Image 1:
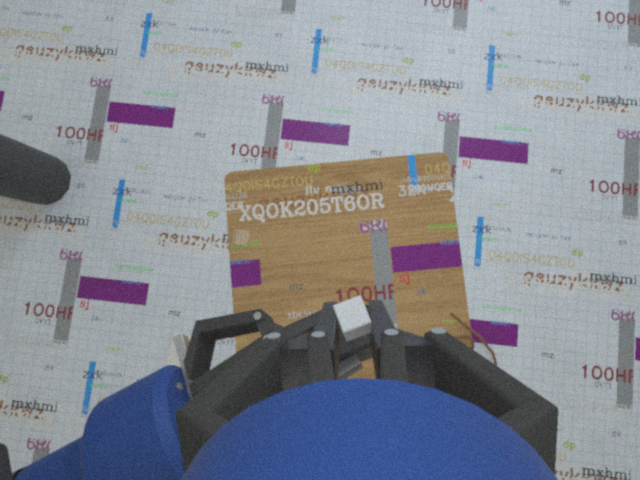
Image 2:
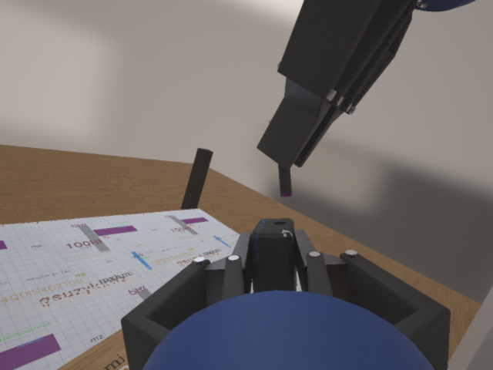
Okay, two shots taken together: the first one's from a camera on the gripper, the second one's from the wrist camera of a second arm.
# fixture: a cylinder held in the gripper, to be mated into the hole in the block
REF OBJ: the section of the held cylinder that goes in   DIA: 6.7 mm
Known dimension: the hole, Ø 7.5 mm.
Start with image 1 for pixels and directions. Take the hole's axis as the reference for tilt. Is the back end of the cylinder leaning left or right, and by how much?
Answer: Left, 4°
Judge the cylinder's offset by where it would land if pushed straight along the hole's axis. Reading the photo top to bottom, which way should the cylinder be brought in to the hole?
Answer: Toward the top
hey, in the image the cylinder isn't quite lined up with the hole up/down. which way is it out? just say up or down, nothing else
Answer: down
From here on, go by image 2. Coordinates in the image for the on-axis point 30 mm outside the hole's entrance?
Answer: (277, 172)
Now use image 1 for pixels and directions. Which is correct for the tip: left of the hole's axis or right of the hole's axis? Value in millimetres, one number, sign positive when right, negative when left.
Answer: +0.2
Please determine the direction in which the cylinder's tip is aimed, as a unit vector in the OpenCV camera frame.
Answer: [0.17, 0.45, 0.88]
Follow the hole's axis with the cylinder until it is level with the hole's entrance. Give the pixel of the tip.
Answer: (359, 343)
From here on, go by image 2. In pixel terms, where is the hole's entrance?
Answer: (280, 222)
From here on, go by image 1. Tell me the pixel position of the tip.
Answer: (359, 337)
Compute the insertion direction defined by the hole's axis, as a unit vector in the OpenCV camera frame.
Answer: [0.10, 0.46, 0.88]
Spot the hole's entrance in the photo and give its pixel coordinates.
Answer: (359, 335)
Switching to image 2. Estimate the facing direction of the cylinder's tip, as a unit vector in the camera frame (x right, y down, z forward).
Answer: [0.10, 0.98, 0.16]
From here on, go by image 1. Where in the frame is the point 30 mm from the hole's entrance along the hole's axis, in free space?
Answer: (359, 320)
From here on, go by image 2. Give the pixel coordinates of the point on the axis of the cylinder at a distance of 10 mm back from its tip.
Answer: (284, 178)
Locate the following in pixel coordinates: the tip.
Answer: (286, 195)
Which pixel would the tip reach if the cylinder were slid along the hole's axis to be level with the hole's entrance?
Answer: (287, 223)
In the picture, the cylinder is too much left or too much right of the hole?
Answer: Too much right
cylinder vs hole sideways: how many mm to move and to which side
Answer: 4.3 mm, left
